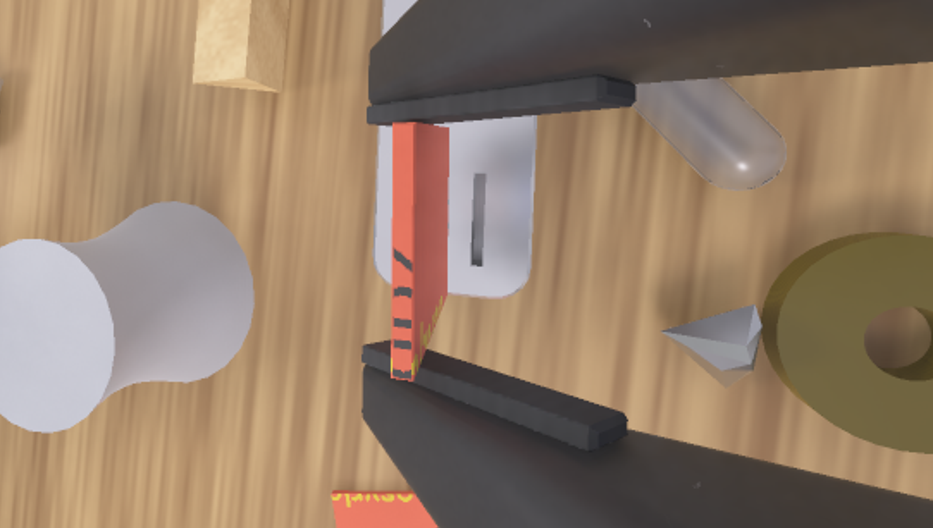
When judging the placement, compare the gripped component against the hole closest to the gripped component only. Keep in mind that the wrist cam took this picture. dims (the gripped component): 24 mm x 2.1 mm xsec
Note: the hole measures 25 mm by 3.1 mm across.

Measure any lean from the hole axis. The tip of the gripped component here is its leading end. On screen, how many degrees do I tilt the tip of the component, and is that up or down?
4.3°, down
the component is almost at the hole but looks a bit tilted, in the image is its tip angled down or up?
its tip is angled up.
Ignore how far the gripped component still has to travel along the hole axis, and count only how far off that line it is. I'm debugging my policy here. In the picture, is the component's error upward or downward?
Upward
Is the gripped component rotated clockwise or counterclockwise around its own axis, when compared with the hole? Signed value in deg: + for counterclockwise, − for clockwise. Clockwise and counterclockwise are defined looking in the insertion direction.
1.0
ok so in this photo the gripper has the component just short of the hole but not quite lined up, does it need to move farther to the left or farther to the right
farther to the right
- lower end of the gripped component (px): [440, 212]
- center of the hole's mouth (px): [478, 219]
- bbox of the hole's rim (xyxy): [470, 172, 486, 266]
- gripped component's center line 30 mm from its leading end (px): [406, 249]
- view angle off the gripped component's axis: 9.2 deg
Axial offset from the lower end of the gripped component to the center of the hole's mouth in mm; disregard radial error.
Can't tell exactly when looking along the axis: probably 69 to 87 mm. A look from the side would settle it.
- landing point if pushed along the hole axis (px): [472, 199]
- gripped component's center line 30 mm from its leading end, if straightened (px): [407, 226]
